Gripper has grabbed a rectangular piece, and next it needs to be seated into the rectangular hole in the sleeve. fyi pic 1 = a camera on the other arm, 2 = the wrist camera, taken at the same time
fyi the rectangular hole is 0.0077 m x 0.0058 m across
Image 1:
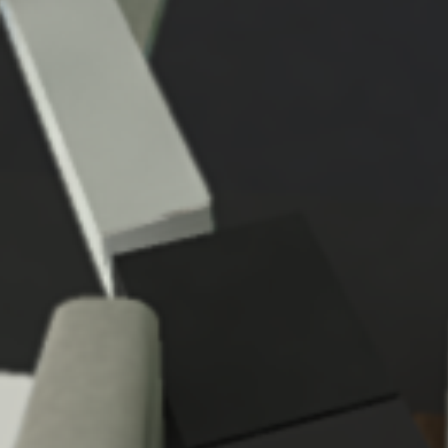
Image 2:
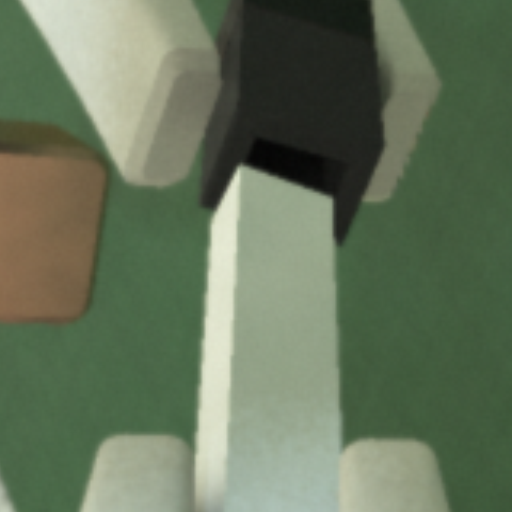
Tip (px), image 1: [161, 251]
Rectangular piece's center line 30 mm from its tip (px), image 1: [57, 7]
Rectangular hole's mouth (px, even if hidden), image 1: [207, 292]
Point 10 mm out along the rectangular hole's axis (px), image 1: [164, 194]
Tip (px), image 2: [271, 207]
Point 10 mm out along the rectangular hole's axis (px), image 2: [290, 256]
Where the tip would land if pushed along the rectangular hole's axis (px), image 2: [272, 170]
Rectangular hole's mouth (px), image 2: [290, 179]
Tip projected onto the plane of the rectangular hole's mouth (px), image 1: [183, 302]
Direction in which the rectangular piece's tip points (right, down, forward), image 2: [0.02, -0.45, 0.89]
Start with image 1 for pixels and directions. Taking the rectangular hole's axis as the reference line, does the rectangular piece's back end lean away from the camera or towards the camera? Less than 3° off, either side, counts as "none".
none
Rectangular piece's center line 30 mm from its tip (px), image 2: [267, 496]
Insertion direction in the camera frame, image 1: [0.33, 0.41, -0.85]
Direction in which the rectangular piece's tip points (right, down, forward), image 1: [0.33, 0.41, -0.85]
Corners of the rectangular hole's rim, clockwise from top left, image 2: [255, 136], [350, 163], [325, 221], [232, 195]
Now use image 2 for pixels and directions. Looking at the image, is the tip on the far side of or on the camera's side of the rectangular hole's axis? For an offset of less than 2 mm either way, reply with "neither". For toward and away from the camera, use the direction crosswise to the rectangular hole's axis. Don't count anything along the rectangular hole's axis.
neither
